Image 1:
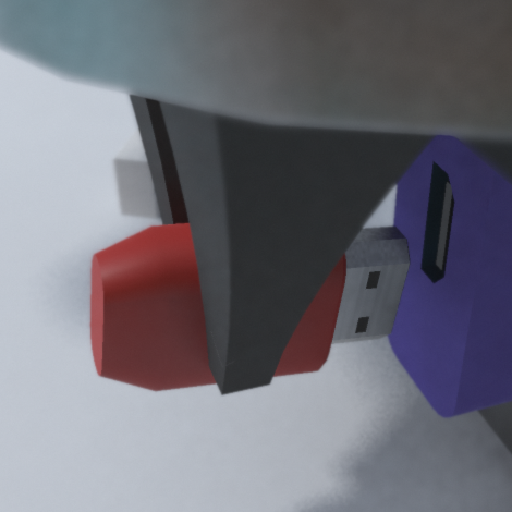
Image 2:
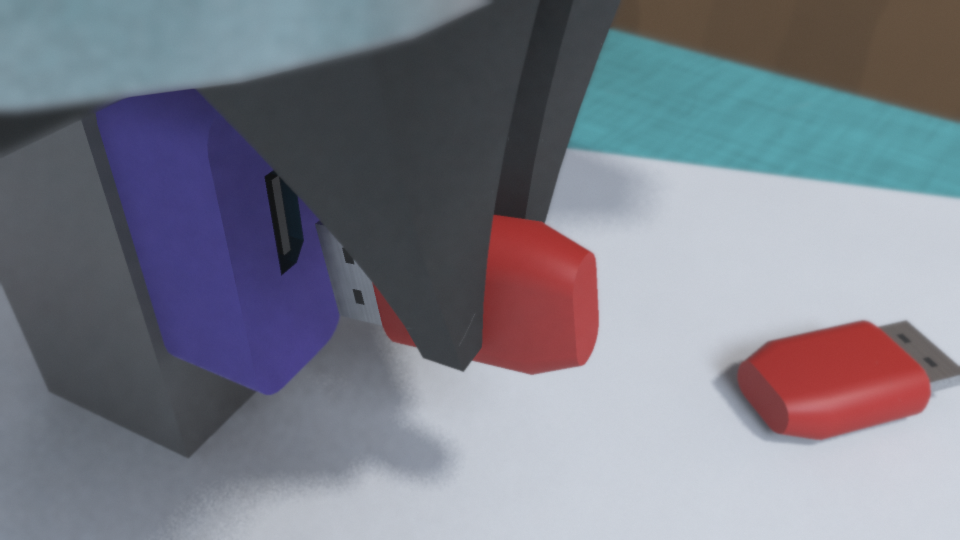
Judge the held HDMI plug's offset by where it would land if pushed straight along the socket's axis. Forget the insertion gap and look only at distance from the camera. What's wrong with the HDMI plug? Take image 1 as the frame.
Too far from the camera.

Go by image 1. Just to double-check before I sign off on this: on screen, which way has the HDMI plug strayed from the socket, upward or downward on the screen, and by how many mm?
Downward, 5.5 mm

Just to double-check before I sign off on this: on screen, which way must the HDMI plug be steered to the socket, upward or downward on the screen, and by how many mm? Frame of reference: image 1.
Upward, 5.5 mm

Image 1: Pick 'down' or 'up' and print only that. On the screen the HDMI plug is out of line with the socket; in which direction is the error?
down

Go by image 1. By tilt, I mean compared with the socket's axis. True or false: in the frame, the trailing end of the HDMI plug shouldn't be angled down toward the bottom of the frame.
False

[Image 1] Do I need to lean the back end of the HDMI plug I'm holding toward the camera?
No.

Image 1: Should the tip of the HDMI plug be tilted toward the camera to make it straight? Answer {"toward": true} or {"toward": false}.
{"toward": true}
